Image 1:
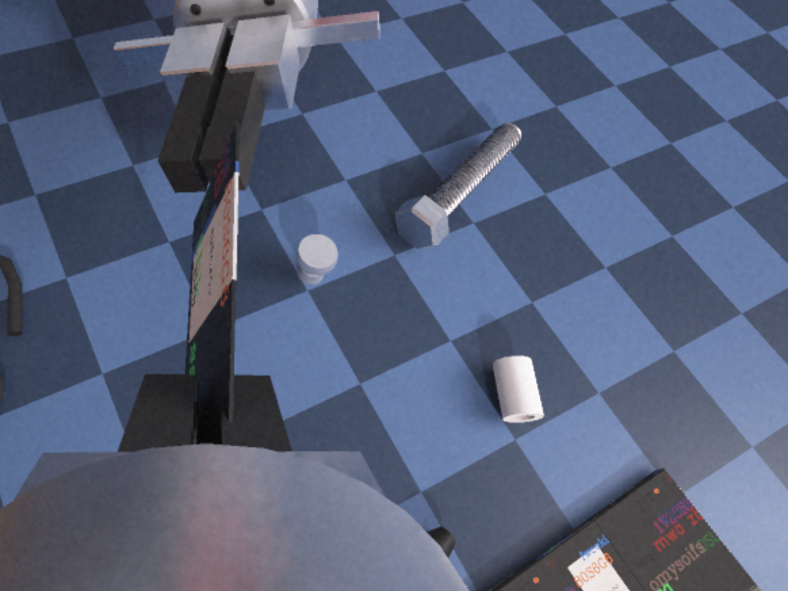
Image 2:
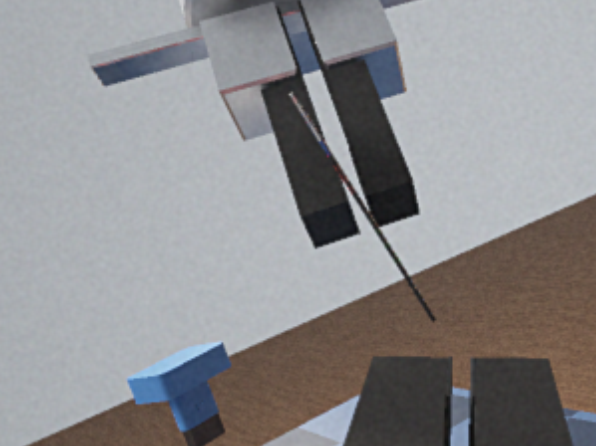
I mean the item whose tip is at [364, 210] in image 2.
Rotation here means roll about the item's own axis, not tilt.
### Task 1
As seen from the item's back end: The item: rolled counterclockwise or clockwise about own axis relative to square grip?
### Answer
Clockwise

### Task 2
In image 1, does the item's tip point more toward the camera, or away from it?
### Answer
Away
